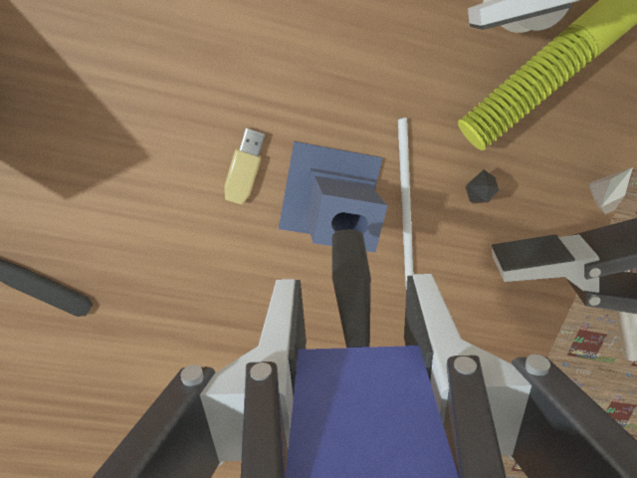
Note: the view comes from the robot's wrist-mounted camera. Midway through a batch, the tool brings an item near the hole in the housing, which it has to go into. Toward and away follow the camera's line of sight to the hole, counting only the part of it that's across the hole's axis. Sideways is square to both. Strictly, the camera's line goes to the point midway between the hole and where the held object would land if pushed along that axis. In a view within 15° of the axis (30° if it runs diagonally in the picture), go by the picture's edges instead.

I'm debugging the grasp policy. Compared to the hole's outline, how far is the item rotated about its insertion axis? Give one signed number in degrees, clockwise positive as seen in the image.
-14.5°

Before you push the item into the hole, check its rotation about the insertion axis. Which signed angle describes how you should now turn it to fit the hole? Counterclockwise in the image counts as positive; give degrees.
-14.5°

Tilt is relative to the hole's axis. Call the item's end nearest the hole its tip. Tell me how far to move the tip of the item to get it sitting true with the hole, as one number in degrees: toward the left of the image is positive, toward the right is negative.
7.5°

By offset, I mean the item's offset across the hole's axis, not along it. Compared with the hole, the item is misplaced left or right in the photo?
Left

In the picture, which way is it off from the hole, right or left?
left

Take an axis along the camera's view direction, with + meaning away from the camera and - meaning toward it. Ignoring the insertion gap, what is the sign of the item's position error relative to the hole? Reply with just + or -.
-

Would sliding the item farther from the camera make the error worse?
No
